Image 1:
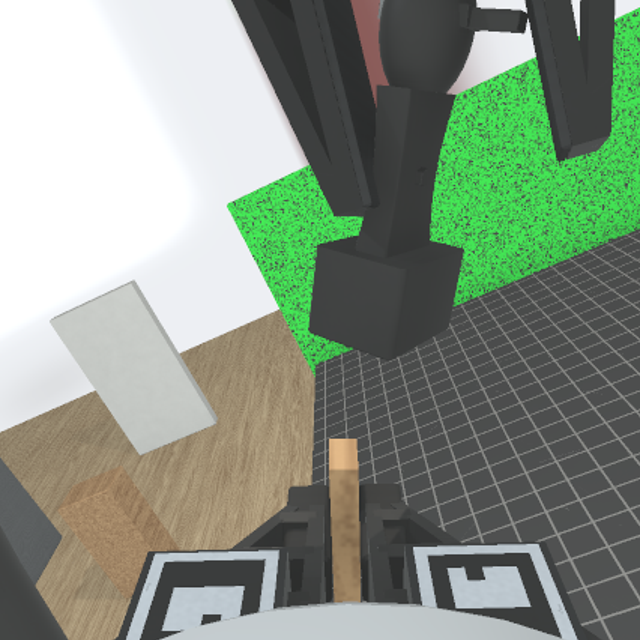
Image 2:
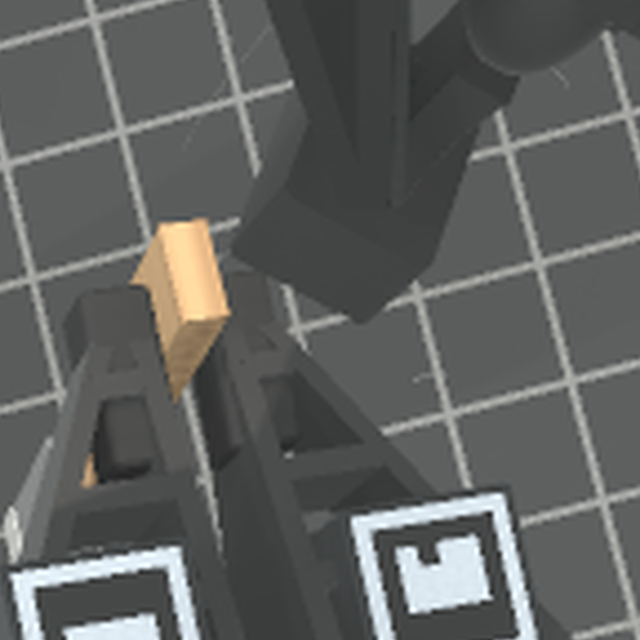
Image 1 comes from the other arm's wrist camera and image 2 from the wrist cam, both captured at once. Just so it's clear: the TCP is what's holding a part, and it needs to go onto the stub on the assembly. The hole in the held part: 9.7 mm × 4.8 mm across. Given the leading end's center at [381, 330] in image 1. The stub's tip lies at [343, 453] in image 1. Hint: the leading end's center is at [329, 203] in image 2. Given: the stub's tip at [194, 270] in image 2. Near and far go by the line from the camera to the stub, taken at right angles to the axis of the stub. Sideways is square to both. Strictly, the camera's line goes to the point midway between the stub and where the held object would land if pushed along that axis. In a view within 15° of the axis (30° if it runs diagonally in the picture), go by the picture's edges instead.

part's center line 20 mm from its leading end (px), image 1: [403, 183]
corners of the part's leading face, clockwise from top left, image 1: [305, 332], [373, 304], [450, 328], [390, 363]
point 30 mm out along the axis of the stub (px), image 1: [337, 268]
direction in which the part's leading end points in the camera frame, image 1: [-0.11, 0.91, 0.40]
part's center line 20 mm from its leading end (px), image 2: [437, 91]
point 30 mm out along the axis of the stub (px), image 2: [275, 120]
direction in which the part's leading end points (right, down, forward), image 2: [-0.41, 0.22, 0.88]
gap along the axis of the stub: 22 mm
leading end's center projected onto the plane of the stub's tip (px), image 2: [264, 305]
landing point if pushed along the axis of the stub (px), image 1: [381, 466]
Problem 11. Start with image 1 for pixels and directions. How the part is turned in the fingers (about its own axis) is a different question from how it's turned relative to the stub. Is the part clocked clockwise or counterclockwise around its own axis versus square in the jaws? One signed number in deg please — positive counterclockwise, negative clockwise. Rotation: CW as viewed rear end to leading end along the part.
-19
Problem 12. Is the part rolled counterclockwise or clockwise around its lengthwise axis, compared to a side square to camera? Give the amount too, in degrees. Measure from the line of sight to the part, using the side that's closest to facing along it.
27° clockwise
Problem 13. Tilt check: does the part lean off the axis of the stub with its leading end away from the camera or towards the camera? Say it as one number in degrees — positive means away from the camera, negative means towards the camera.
0
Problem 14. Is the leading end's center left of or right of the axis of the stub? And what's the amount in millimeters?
6 mm right
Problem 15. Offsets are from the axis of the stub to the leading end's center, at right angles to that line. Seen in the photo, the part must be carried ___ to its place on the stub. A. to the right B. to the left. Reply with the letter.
B
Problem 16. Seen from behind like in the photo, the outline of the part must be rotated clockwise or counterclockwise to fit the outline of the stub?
counterclockwise
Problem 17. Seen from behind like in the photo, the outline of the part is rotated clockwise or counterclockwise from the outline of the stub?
clockwise
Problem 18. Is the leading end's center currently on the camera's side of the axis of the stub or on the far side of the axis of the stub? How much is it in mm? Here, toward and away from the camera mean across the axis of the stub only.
4 mm to the camera's side
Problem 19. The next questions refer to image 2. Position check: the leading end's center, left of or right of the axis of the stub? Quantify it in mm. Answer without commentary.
7 mm right
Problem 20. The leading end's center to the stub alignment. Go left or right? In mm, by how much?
7 mm left
